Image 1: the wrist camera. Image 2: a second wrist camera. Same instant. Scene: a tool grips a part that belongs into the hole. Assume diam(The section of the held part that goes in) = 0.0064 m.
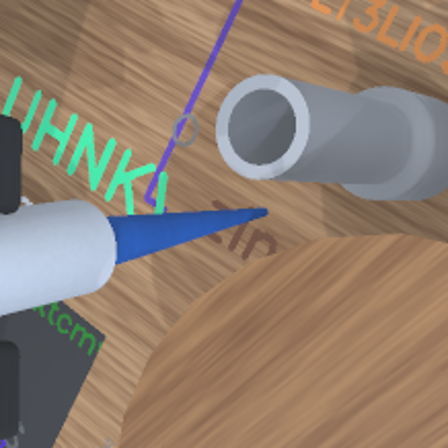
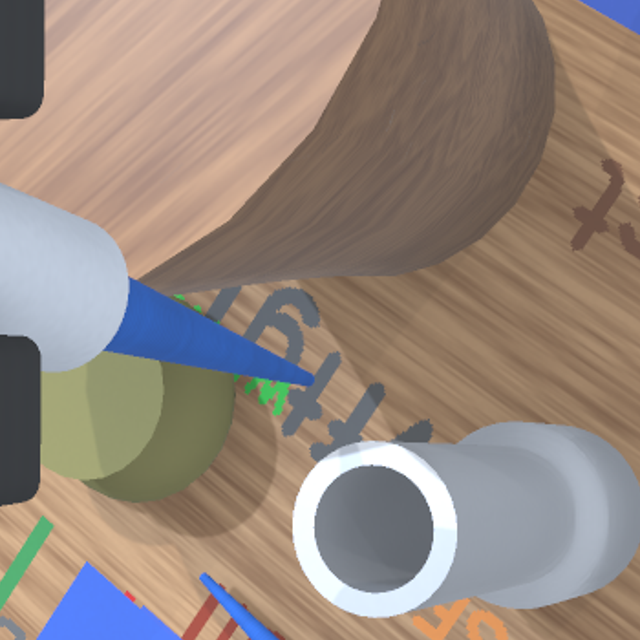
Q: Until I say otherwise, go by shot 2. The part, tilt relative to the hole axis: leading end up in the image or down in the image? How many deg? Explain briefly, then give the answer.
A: Leading end at [308, 379]
30 mm back along its center line: [159, 328]
If it were straight, that would be at [156, 361]
The difference has a component of 32.9 px up in the image
At about 13.17 px/mm, that's 32.9 / 13.17 = 2.5 mm
Its back end leans asin(2.5 / 30) = 5° that way, so its leading end points down in the image
Answer: 5° down
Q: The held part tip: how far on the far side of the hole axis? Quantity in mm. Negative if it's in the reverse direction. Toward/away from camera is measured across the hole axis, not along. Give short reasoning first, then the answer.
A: Shot 2: leading end at [308, 379], hole at [372, 528]
Shot 1: leading end at [264, 211], hole at [261, 127]
Let g be the gap along the axis, d the offset away from shot 2's camera, and s the offset downward in shot 2
s ≈ -13.7 mm
In shot 2 it looks 4.3 mm out along the axis: 0.35 g + 0.93 d + 0.12 s = 4.3
In shot 1 it looks -2.5 mm out along the axis: 0.47 g - 0.85 d + 0.24 s = -2.5
Solving: g = 7.9 mm, d = 3.4 mm
Answer: 3.4
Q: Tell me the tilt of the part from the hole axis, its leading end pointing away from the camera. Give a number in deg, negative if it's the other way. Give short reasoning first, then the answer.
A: If it were straight, the part would be seen about 23° from end-on
It's seen about 23° from end-on
Its back end leans 23 - 23 = 0°
Answer: 0
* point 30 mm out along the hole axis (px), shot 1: [154, 112]
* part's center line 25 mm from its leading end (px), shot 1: [174, 229]
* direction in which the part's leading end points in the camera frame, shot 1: [0.60, -0.16, 0.78]
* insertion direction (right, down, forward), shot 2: [0.46, 0.11, 0.88]
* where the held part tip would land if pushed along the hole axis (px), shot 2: [339, 383]
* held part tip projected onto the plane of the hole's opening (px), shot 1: [287, 211]
